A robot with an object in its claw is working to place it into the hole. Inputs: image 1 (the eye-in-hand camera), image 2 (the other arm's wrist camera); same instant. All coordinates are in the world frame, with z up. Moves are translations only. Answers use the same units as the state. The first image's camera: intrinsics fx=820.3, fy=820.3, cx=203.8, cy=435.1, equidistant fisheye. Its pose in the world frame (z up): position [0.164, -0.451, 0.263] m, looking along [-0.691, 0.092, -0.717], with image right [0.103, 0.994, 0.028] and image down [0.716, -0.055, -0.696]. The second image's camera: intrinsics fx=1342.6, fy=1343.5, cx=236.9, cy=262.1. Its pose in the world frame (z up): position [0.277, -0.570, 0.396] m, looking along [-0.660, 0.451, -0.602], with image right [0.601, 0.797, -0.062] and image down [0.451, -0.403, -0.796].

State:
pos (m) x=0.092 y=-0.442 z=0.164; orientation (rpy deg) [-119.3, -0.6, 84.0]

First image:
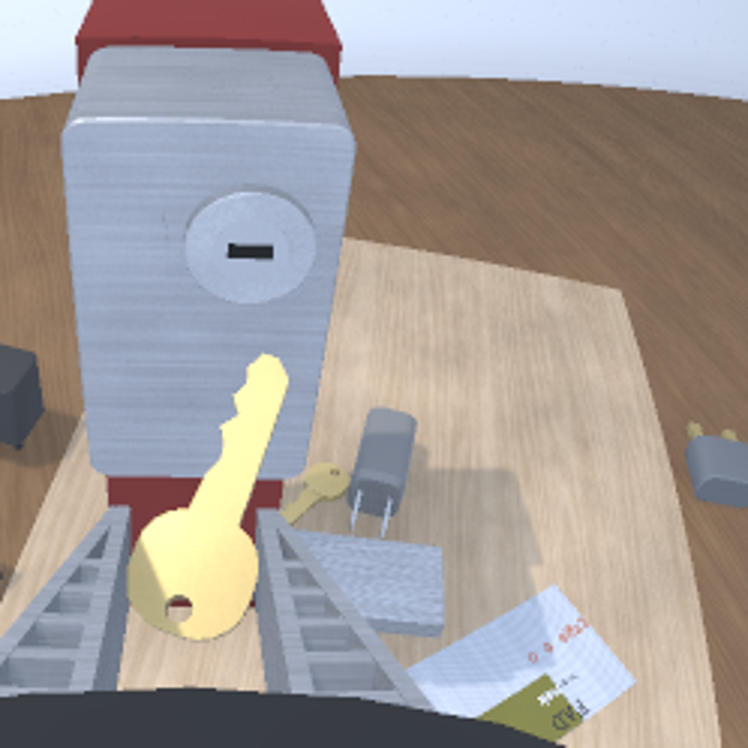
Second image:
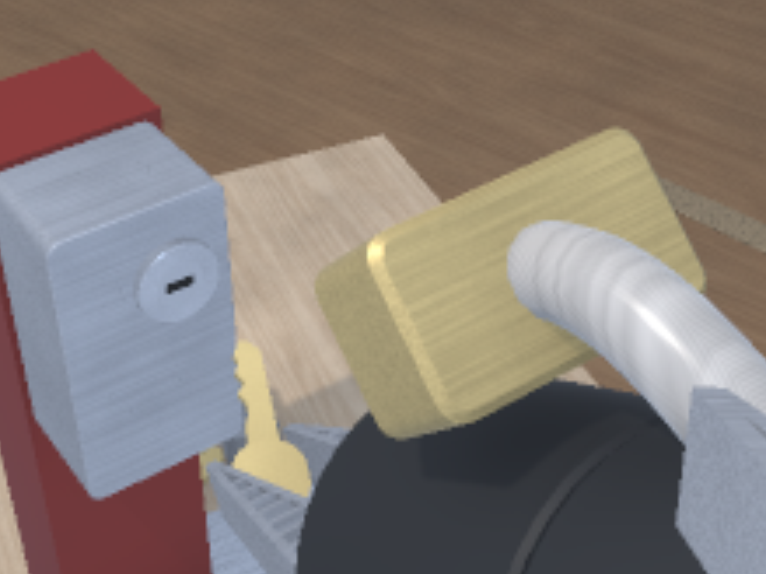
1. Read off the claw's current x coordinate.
0.092
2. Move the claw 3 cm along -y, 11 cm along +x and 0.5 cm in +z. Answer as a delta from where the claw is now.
x=0.110 y=-0.030 z=0.005
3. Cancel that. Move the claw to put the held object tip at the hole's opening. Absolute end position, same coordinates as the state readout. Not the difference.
x=0.065 y=-0.441 z=0.166
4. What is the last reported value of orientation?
[-119.3, -0.6, 84.0]
